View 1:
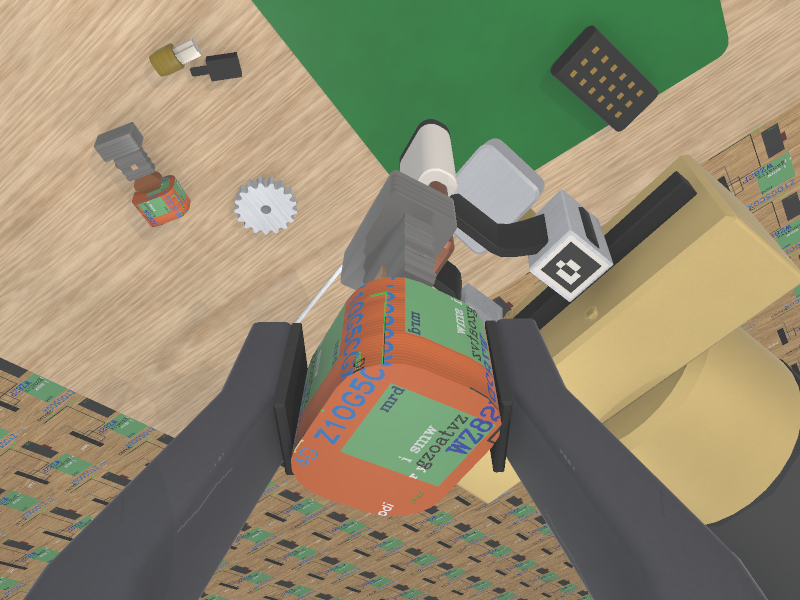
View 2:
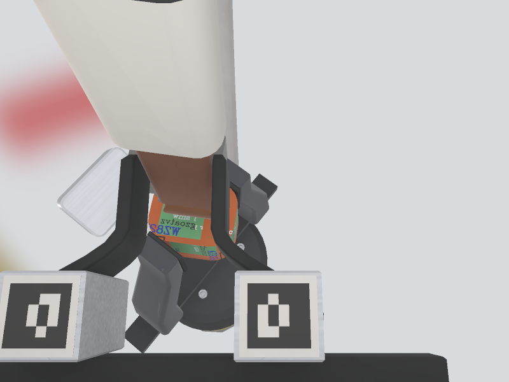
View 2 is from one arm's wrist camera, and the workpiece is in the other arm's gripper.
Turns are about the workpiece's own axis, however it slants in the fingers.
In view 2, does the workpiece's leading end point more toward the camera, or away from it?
Toward

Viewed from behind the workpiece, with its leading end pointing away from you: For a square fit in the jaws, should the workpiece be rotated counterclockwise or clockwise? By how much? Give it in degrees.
Counterclockwise, 29.6°

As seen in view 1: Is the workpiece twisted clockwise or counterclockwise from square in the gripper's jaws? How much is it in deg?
Clockwise, 29.6°
